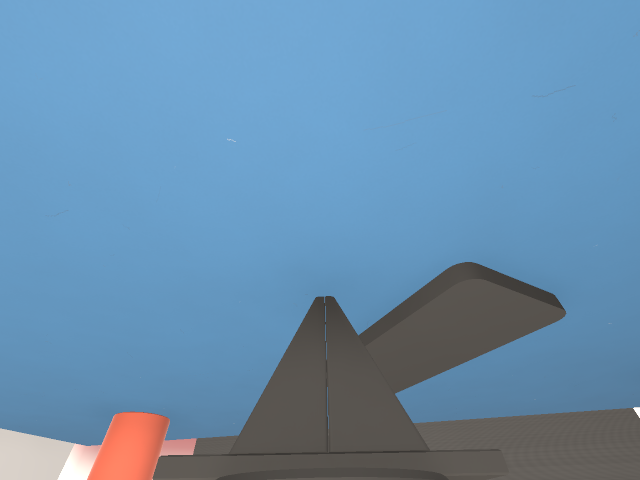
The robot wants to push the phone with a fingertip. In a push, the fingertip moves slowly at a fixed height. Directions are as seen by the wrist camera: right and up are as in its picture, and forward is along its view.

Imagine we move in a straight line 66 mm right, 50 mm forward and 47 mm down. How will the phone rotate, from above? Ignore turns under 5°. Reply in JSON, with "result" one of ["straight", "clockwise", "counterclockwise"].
{"result": "straight"}

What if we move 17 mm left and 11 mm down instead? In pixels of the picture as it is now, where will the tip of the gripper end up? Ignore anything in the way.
(287, 323)

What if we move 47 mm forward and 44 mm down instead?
(323, 353)

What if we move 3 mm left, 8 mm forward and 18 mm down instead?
(318, 331)

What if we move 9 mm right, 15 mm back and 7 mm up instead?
(346, 289)

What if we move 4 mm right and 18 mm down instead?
(333, 337)
